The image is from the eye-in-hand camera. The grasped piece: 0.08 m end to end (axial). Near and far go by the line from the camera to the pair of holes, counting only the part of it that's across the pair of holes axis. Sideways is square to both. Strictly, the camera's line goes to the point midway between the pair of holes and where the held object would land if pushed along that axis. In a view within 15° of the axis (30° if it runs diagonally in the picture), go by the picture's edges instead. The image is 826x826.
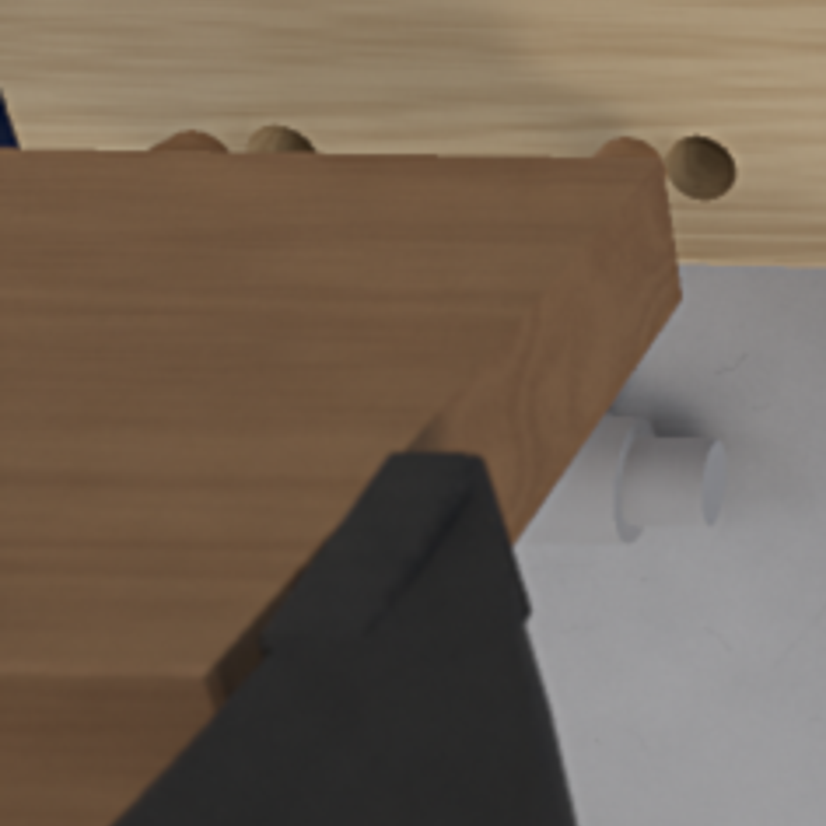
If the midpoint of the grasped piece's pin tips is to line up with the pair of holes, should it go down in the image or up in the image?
Down
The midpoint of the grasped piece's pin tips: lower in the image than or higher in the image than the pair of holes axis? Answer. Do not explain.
Higher
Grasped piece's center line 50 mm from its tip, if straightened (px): (71, 435)
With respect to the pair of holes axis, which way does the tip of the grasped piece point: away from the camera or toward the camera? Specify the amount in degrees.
Toward, 0.5°
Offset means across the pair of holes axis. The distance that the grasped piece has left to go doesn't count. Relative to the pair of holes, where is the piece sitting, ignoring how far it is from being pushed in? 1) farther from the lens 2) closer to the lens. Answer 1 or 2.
1
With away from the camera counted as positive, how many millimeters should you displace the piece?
-3.1 mm
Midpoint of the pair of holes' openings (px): (492, 163)
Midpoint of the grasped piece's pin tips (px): (419, 163)
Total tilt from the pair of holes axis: 0.6°
